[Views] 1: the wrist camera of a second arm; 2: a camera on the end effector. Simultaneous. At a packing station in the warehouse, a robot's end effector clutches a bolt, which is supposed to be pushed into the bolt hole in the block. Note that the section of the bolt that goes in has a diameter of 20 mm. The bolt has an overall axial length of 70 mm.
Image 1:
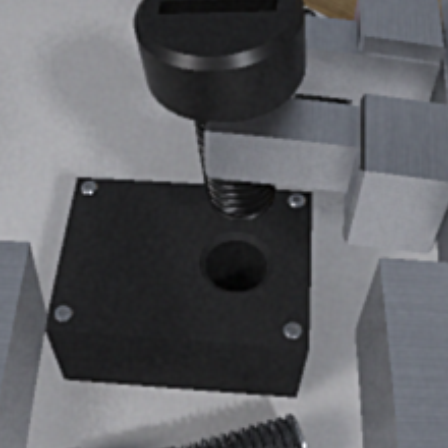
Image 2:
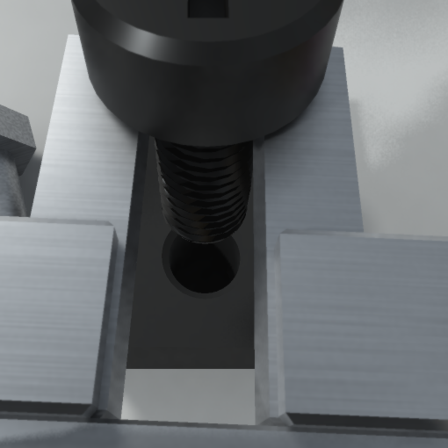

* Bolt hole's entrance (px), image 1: [236, 262]
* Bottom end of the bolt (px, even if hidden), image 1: [241, 195]
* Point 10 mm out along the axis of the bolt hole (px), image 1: [237, 245]
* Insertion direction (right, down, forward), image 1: [0.01, 0.45, 0.89]
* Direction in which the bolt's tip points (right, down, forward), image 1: [0.11, 0.44, 0.89]
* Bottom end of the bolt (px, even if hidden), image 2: [204, 206]
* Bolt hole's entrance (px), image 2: [204, 255]
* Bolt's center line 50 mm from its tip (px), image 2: [206, 55]
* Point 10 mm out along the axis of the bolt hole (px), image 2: [205, 243]
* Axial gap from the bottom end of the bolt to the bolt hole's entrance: 37.2 mm
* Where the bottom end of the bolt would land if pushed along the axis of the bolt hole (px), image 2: [201, 256]
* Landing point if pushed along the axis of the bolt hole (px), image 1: [237, 265]
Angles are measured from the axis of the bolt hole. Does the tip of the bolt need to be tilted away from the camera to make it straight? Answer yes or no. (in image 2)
yes
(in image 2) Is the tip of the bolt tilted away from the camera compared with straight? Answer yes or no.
no
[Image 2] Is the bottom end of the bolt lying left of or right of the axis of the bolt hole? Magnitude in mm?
Left, 1.0 mm
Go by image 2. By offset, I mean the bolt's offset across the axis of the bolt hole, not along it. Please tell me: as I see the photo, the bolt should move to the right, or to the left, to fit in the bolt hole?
To the right
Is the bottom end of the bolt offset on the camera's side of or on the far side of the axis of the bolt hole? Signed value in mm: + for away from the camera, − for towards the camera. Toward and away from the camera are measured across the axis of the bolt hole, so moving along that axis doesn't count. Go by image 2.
-0.6
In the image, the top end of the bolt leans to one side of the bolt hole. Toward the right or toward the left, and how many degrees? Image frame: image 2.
Toward the left, 2°
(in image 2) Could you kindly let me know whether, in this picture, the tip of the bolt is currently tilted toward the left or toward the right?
The tip is tilted toward the right.
